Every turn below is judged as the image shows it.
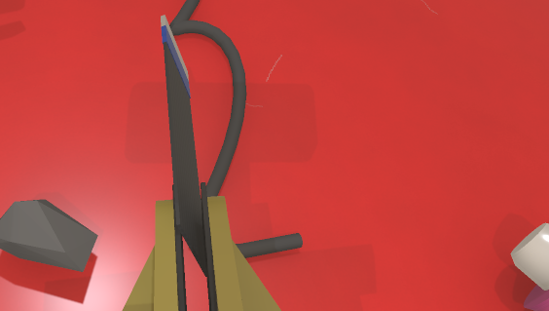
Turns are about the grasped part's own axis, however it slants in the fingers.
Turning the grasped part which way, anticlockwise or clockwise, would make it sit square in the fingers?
Clockwise
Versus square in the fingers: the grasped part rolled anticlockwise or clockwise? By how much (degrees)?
15 degrees anticlockwise
